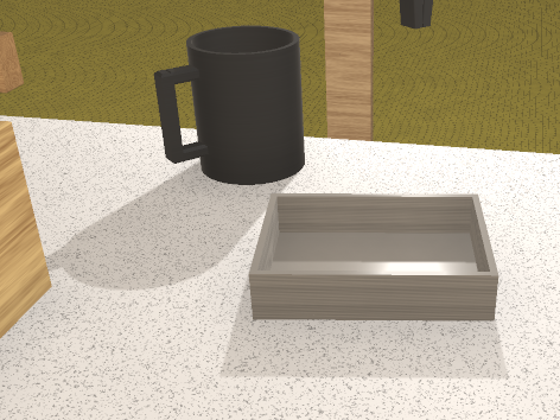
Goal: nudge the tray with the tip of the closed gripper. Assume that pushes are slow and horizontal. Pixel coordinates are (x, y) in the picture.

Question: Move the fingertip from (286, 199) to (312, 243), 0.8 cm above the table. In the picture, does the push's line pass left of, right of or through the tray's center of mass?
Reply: Left of it

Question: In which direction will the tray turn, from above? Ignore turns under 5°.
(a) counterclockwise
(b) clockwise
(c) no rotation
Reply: a
